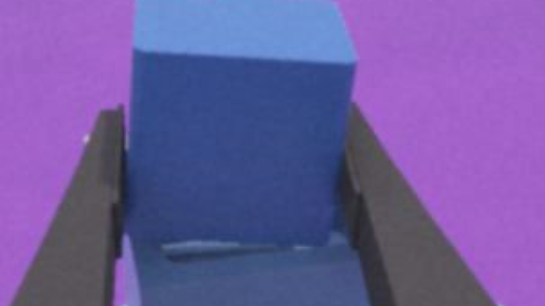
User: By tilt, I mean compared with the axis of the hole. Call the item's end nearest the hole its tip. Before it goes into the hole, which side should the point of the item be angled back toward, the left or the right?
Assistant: It should be angled back toward the right.
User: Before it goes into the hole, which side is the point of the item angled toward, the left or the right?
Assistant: It's angled toward the left.
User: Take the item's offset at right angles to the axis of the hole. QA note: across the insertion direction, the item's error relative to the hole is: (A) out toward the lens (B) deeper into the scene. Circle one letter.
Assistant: A
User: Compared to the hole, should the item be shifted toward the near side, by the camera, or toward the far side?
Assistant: Toward the far side, 1.2 mm.
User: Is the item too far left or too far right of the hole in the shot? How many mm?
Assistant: Left, 5.7 mm
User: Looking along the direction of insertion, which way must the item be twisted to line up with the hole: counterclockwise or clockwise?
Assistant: counterclockwise
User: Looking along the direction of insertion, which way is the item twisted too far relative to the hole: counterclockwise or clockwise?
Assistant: clockwise
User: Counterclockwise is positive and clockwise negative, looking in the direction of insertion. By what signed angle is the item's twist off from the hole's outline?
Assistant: -8°
